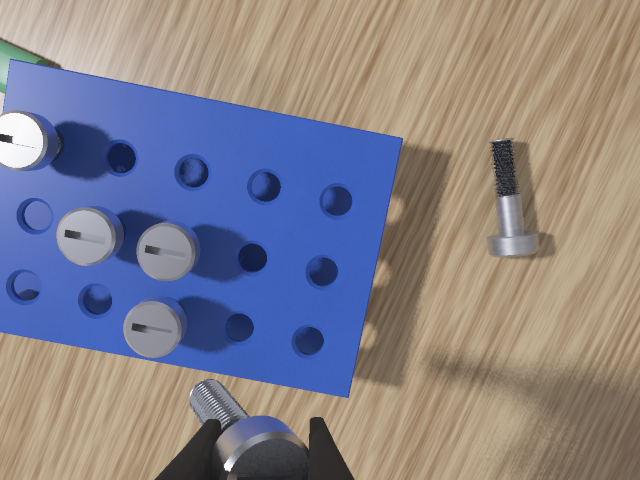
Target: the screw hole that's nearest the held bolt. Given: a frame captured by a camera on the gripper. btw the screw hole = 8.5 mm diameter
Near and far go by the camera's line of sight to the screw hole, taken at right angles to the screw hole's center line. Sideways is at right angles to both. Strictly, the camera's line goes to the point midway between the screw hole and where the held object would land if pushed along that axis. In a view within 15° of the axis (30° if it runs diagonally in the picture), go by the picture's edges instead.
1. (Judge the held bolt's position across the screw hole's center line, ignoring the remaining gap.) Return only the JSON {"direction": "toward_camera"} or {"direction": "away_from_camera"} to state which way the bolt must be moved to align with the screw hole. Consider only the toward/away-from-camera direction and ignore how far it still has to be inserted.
{"direction": "toward_camera"}
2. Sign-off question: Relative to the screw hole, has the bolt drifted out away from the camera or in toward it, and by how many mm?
Out away from the camera, 0.9 mm
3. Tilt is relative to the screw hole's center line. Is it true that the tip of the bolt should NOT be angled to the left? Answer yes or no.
yes
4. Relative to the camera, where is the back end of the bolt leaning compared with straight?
Toward the camera
